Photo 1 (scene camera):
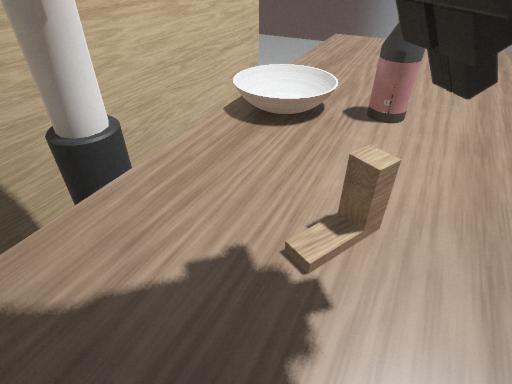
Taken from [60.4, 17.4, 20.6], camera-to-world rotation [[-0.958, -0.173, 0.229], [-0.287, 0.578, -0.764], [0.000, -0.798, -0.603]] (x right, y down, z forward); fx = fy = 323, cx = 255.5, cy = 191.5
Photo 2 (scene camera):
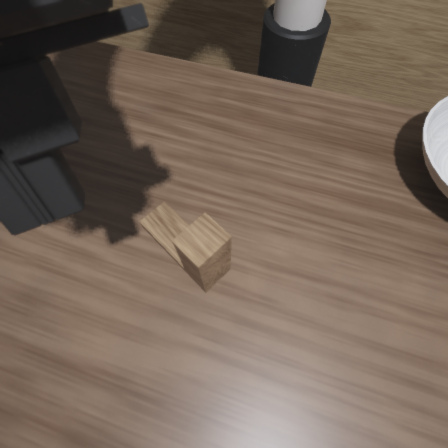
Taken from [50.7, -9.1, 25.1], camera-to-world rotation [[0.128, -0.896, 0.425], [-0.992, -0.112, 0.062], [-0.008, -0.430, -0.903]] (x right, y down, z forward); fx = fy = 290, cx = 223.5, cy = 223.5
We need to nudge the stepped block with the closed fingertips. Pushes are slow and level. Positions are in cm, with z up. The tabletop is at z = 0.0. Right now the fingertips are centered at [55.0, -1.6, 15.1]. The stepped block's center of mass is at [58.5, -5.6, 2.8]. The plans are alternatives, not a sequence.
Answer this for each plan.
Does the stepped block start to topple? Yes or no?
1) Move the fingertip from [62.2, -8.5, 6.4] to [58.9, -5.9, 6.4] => Yes
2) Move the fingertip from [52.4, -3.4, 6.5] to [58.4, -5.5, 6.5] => Yes
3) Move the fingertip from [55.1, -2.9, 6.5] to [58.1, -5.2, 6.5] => Yes
